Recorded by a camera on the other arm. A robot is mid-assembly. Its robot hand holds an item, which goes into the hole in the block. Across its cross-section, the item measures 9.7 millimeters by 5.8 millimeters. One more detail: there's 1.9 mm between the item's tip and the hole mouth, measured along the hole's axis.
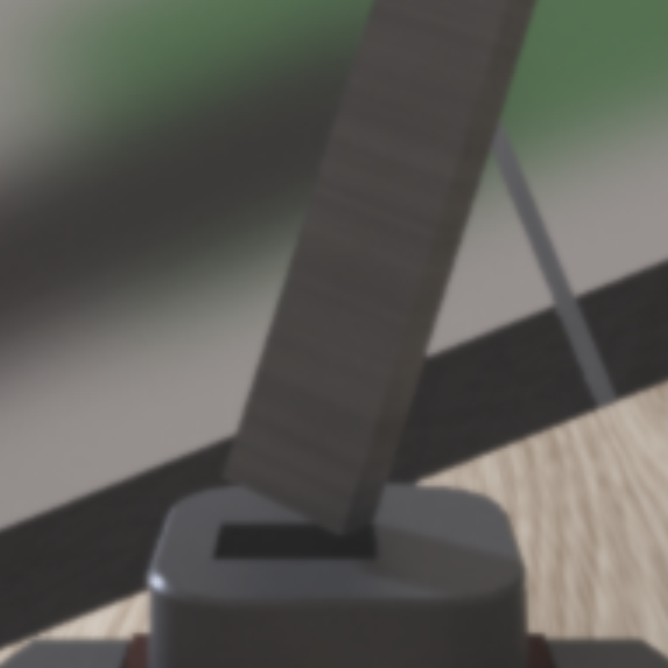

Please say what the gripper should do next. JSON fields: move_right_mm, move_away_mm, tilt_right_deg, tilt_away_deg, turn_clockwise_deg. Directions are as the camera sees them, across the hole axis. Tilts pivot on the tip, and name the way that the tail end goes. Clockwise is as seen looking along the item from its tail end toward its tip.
{"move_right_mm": -0.1, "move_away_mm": -3.0, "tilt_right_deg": -18, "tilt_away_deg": 1, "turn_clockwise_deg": -25}
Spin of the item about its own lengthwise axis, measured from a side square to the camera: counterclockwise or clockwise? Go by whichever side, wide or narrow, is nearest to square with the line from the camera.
clockwise
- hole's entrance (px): (297,540)
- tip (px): (298,498)
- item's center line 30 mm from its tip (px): (425,94)
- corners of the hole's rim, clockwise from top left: (220,522), (376,522), (379,558), (212,558)
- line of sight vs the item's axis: 72 degrees
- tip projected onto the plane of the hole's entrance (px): (298,525)
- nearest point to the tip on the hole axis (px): (297,512)
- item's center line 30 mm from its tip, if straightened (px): (299,75)
